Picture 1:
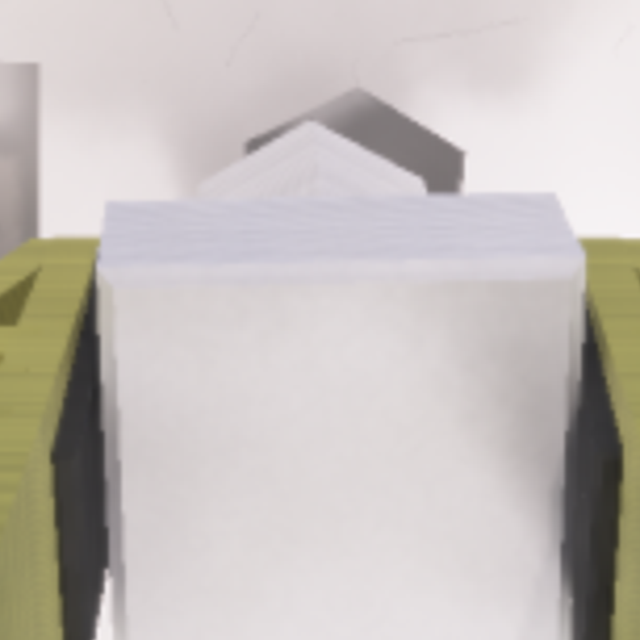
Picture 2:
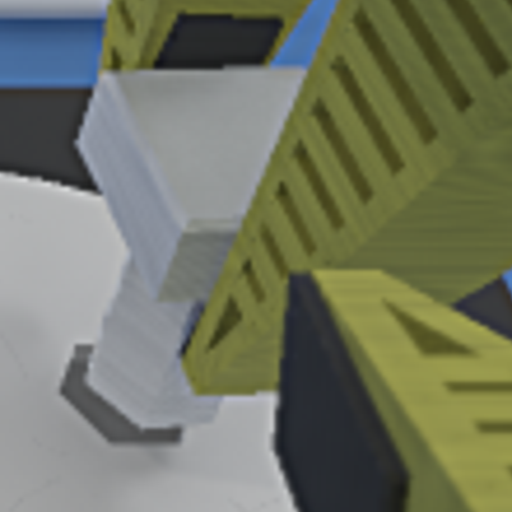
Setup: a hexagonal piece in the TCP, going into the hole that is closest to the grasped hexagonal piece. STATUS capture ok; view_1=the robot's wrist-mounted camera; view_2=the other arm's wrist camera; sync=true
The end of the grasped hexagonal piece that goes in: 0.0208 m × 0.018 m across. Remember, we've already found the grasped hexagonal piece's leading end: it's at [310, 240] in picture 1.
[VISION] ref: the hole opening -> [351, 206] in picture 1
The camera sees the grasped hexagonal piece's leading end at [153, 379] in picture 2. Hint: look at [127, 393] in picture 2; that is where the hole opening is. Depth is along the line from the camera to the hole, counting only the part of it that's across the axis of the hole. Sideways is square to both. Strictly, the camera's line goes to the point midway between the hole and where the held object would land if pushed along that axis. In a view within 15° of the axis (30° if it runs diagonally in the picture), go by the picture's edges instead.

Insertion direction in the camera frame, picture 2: [-0.23, 0.70, 0.68]
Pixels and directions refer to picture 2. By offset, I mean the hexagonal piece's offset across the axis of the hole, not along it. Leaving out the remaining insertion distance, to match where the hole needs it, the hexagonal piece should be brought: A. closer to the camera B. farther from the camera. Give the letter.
B
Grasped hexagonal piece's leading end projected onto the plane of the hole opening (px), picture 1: [310, 206]
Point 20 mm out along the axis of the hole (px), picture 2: [175, 297]
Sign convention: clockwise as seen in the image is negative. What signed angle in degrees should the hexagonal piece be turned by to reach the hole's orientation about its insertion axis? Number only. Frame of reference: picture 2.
-3
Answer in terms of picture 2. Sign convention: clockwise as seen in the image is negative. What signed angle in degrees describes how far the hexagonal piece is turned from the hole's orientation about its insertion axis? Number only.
3
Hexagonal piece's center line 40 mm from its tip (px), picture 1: [340, 461]
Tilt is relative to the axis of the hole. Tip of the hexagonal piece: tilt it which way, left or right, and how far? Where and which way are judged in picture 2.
4° to the left
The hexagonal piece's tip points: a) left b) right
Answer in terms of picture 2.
b
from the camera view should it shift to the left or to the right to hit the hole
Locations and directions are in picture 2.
to the left
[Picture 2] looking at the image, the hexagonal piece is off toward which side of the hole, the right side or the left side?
the right side
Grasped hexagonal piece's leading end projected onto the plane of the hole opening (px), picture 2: [136, 412]
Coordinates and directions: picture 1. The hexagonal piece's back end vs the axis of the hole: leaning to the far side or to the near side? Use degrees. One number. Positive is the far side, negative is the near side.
-3
